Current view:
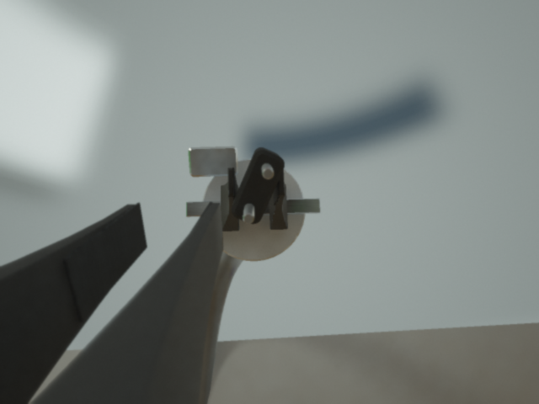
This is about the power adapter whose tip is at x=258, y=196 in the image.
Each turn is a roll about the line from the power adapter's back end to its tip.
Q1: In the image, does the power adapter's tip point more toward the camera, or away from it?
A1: Toward
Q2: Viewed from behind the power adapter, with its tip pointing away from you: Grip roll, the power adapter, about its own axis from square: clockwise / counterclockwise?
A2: Counterclockwise
